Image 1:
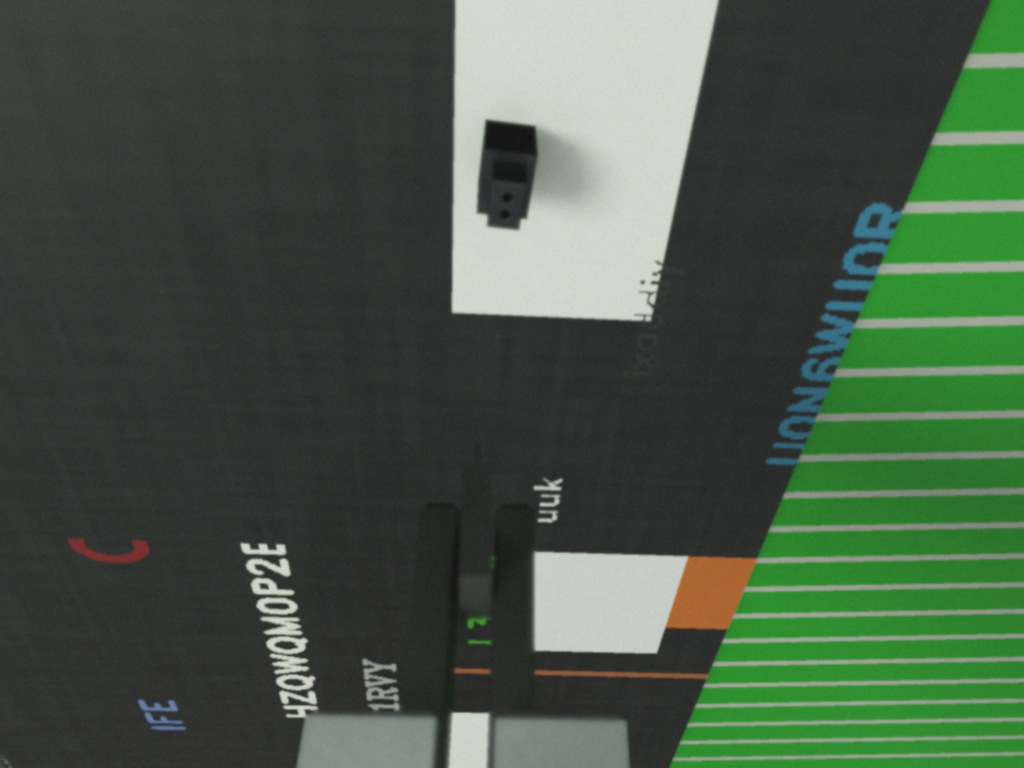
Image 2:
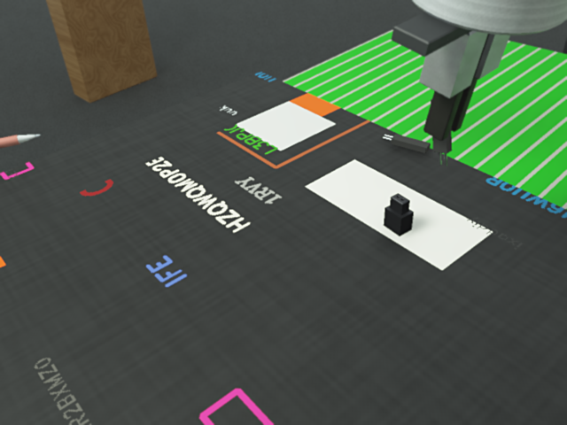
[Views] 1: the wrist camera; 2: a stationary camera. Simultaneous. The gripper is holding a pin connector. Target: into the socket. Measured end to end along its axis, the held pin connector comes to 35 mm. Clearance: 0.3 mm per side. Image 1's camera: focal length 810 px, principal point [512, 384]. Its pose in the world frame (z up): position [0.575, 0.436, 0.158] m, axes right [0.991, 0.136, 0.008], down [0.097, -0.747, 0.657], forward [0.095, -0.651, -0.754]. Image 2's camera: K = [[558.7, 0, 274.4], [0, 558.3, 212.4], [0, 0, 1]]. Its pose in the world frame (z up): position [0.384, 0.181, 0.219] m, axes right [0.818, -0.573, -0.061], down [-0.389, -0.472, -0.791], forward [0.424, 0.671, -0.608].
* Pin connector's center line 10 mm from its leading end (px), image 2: [442, 146]
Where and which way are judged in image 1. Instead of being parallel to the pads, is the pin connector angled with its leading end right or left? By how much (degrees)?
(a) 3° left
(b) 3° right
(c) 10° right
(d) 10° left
a
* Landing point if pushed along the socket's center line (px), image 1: [481, 325]
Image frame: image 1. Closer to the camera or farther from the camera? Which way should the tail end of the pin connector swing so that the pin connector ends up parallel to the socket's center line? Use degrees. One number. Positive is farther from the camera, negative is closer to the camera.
12
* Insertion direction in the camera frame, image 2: [0.06, 0.79, 0.61]
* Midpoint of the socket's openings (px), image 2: [400, 198]
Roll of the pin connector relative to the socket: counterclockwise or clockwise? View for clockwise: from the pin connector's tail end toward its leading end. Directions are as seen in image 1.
Counterclockwise
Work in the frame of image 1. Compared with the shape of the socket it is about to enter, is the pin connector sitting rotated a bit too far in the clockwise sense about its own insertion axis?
No
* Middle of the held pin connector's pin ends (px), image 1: [476, 453]
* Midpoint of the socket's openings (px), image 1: [506, 207]
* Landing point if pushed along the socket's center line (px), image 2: [434, 222]
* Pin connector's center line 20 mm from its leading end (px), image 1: [476, 527]
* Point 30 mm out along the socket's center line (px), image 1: [506, 300]
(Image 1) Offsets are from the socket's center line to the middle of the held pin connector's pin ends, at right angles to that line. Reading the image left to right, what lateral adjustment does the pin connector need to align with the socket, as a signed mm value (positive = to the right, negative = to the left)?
+4.6 mm
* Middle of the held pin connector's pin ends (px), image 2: [443, 165]
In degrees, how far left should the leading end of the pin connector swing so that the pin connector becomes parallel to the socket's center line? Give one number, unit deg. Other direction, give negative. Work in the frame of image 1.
-1
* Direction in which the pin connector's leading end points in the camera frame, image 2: [0.18, 0.87, 0.46]
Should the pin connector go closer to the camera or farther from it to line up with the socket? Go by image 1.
Closer
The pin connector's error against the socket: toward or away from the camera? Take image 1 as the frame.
Away
